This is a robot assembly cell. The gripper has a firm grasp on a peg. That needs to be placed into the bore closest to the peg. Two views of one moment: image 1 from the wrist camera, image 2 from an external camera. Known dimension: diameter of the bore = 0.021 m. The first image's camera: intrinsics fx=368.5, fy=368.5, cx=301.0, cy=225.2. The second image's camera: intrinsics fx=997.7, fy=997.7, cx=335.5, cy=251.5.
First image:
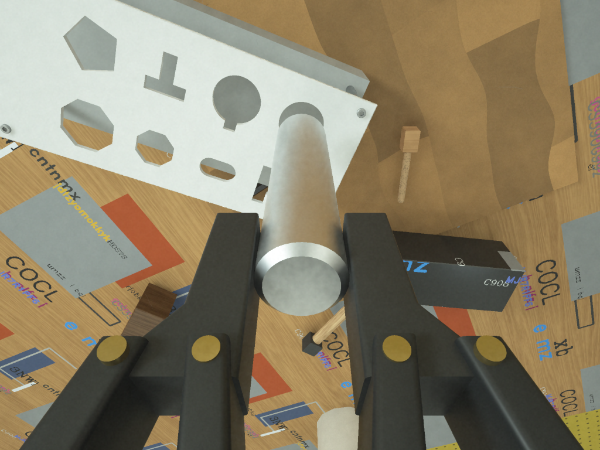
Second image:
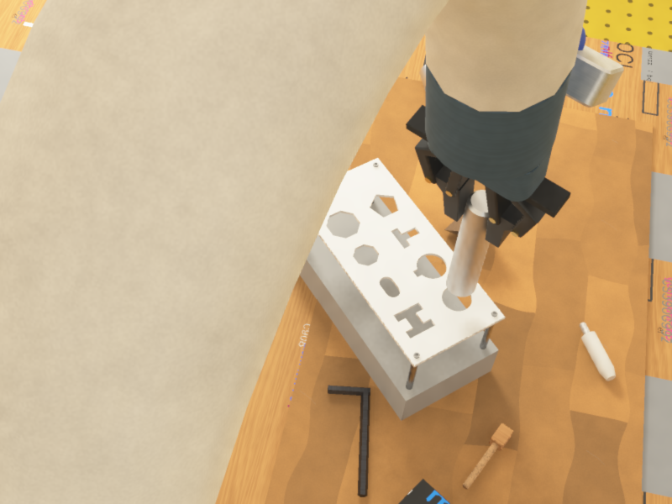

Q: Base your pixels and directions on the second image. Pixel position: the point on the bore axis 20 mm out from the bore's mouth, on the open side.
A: [461, 282]
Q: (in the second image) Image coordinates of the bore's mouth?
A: [456, 298]
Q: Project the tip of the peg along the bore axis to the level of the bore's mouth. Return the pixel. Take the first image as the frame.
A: [301, 125]
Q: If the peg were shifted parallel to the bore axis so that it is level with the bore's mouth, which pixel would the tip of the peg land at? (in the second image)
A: [457, 298]
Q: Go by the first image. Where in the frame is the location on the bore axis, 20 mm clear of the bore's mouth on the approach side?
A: [301, 139]
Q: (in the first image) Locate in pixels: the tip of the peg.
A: [301, 136]
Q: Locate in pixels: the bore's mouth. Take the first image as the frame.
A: [301, 125]
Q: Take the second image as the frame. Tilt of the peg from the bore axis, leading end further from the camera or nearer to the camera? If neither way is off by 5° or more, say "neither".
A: neither
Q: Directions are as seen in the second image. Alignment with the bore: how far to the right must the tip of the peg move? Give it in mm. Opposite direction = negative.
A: 0.0
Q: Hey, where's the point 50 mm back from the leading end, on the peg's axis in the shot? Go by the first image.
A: [301, 190]
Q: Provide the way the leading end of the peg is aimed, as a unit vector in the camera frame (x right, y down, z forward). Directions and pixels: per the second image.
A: [-0.05, 0.56, 0.82]
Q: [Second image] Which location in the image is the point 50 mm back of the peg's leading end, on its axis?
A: [472, 243]
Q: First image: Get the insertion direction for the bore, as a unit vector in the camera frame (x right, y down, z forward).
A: [0.00, -0.54, 0.84]
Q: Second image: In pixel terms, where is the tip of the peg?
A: [460, 285]
